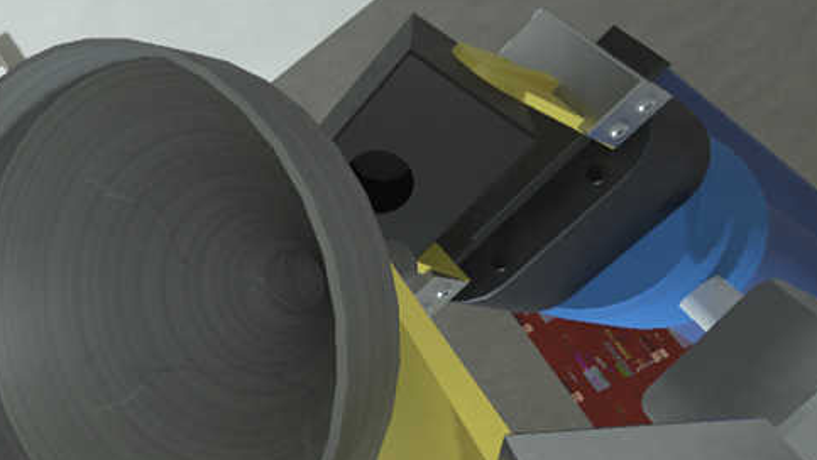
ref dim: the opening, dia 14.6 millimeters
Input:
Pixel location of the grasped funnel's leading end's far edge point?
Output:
[384, 290]
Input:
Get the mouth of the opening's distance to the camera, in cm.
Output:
18.8 cm
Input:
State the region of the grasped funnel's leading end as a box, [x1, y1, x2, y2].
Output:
[365, 239, 417, 291]
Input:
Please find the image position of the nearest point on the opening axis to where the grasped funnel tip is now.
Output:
[363, 268]
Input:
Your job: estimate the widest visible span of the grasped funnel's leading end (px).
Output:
54 px
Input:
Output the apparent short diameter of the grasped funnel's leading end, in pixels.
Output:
50 px
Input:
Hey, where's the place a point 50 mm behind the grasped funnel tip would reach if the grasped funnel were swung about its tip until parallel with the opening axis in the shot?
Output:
[374, 446]
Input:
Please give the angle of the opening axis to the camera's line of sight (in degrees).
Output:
19 deg
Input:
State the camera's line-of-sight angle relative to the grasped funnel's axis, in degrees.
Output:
22 deg
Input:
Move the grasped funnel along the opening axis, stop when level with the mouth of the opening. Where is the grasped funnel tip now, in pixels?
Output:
[398, 179]
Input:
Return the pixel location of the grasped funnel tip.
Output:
[390, 265]
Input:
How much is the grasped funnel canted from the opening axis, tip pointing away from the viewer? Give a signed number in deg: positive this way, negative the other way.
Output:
+16
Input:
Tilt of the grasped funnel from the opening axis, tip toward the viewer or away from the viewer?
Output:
Away
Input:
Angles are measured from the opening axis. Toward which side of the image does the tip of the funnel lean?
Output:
Right
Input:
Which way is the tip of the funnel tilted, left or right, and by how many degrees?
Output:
Right, 22 degrees
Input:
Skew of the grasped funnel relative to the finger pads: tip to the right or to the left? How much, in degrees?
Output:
Right, 39 deg
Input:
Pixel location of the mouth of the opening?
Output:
[377, 182]
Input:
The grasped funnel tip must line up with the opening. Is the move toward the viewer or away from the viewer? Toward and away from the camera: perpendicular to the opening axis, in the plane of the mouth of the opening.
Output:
Away
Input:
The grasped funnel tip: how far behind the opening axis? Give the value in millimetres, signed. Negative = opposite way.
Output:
-1.2
